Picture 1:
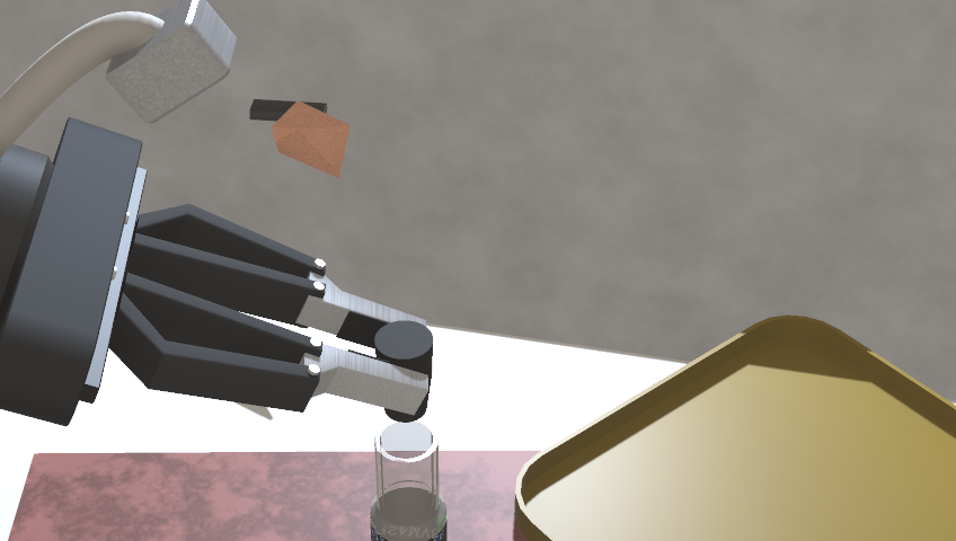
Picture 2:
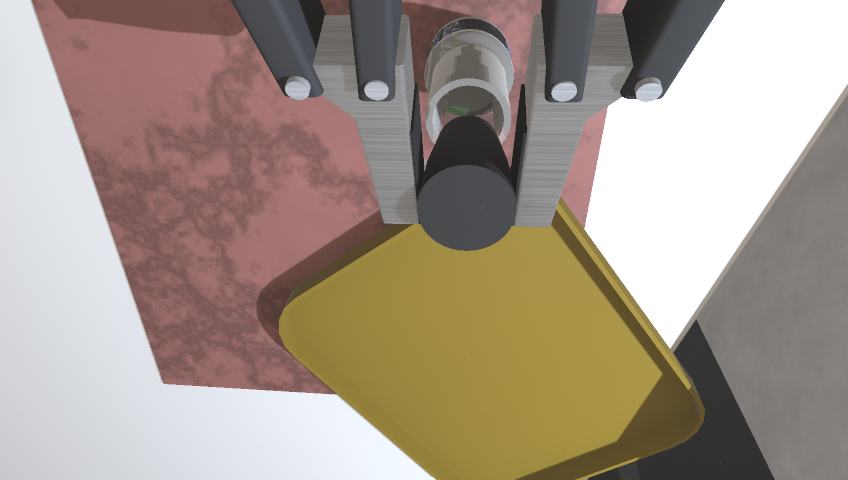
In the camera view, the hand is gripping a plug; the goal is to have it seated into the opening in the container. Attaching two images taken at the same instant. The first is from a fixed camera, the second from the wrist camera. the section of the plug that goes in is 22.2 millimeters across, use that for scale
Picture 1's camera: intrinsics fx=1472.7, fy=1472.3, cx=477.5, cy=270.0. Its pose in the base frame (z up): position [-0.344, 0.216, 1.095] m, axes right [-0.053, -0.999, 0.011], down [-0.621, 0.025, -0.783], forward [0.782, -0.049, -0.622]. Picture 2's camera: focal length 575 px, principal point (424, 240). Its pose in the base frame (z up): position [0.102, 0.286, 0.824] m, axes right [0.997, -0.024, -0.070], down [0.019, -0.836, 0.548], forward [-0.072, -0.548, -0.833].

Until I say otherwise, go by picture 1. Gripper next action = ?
It's lined up and straight, so guide it straight in.
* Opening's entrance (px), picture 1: (406, 439)
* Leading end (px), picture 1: (405, 407)
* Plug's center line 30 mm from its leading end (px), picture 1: (404, 353)
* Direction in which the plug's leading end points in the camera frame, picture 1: [-0.01, 0.78, 0.62]
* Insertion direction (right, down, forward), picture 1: [-0.01, 0.78, 0.62]
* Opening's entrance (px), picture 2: (468, 120)
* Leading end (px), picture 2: (467, 144)
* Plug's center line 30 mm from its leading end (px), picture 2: (466, 194)
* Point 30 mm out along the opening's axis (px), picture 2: (467, 161)
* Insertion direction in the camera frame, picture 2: [0.07, -0.55, 0.83]
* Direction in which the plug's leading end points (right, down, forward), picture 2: [0.07, -0.55, 0.83]
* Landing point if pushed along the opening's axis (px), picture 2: (468, 120)
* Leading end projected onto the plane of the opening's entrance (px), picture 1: (406, 439)
